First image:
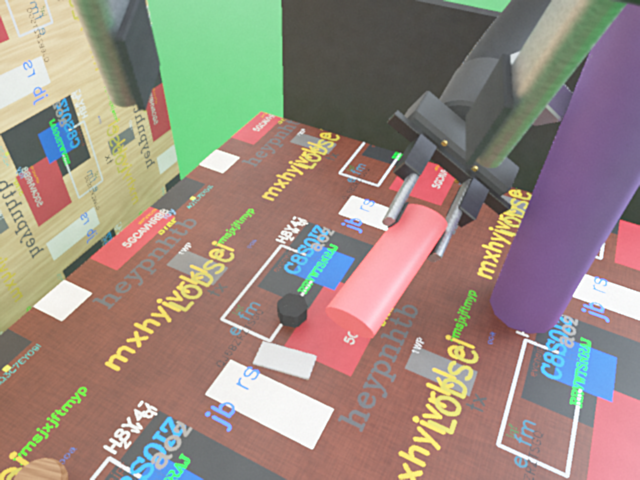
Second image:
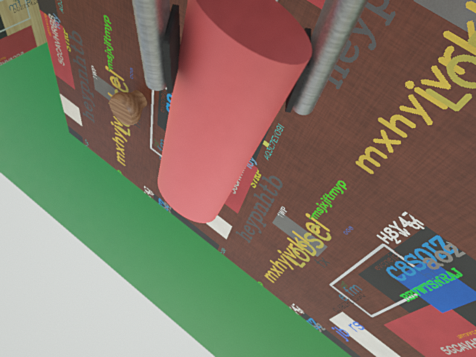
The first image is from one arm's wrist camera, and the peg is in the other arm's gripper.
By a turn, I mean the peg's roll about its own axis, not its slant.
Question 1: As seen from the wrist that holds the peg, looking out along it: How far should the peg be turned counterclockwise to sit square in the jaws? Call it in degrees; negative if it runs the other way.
31

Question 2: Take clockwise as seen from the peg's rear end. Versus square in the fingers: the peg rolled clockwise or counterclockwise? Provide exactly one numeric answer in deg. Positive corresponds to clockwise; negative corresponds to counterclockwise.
31
